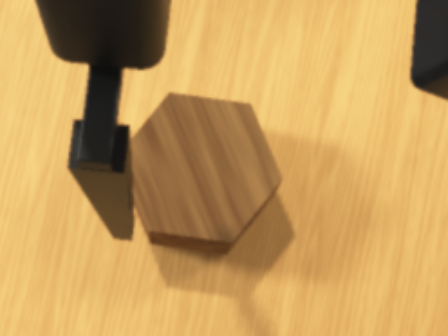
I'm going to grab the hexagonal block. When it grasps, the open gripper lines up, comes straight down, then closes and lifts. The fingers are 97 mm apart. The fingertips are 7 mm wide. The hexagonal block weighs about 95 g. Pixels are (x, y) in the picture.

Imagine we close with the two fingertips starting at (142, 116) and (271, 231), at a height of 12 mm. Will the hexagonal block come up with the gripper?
Yes.
